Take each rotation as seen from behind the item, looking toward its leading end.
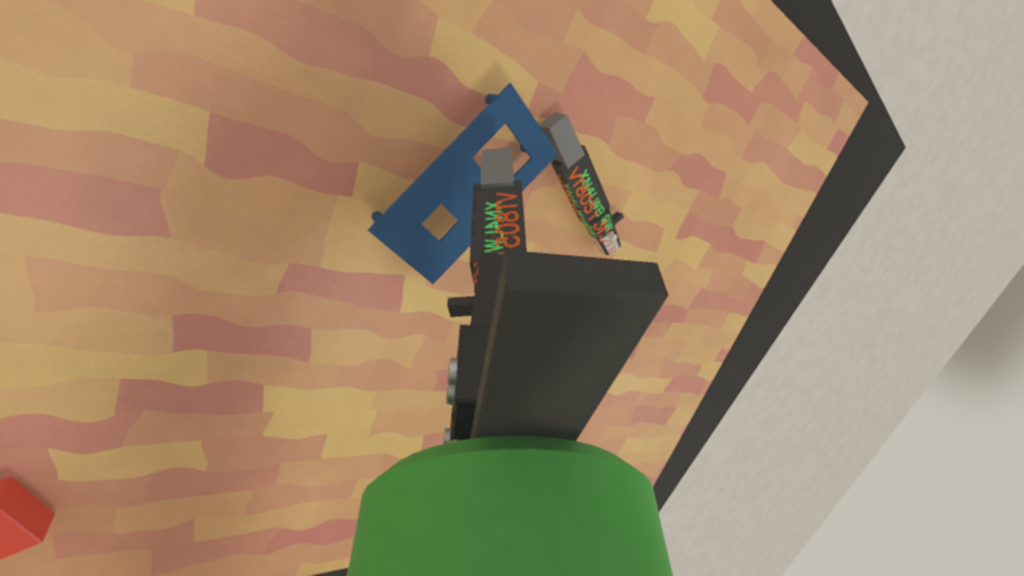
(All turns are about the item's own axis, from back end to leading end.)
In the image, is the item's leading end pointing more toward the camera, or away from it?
Away
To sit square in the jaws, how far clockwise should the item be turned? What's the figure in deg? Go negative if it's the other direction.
13
